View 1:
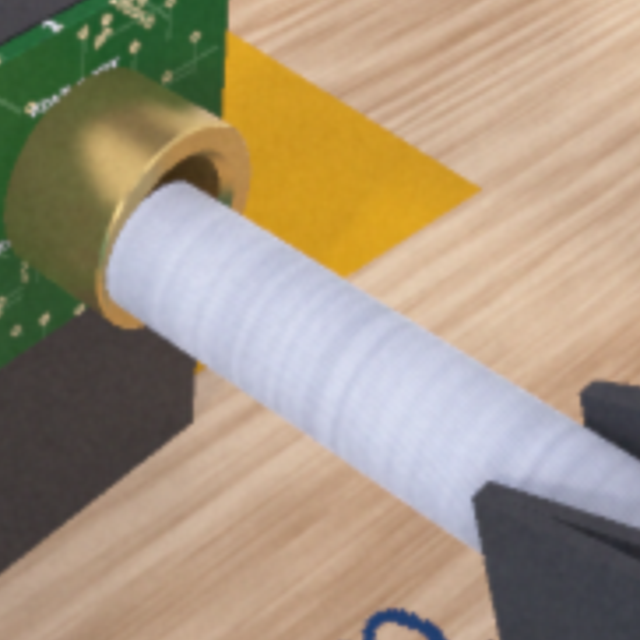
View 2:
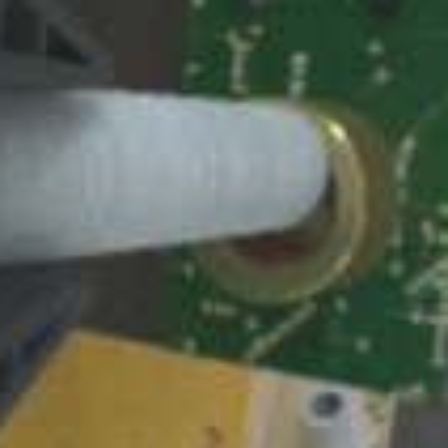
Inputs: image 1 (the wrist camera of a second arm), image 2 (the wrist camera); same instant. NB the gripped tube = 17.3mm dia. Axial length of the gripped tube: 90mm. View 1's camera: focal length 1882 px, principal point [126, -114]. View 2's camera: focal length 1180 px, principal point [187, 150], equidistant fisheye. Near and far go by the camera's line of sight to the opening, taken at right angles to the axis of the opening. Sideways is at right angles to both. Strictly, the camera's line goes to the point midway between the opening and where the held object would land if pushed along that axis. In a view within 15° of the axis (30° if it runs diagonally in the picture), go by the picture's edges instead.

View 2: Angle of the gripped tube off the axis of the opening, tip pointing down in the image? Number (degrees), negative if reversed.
0

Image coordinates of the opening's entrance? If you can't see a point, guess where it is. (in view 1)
[178, 227]

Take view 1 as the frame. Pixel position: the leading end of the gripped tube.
[155, 245]

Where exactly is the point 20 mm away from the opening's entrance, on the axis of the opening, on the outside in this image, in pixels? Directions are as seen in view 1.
[301, 305]

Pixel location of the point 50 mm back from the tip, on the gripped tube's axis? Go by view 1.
[489, 462]

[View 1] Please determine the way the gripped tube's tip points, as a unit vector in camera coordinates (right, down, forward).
[-0.72, -0.36, 0.59]

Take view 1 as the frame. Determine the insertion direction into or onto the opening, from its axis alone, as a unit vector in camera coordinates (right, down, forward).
[-0.72, -0.36, 0.59]

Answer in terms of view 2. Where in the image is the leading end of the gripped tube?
[269, 167]

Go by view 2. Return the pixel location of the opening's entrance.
[267, 199]

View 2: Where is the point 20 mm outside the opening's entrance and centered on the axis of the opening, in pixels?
[201, 205]

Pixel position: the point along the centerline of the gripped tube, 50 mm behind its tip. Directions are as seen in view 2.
[67, 172]

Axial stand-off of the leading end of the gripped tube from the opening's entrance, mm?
0 mm

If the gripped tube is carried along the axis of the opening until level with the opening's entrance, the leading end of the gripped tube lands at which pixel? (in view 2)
[270, 167]

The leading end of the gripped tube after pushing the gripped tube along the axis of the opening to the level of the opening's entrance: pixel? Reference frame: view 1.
[154, 244]
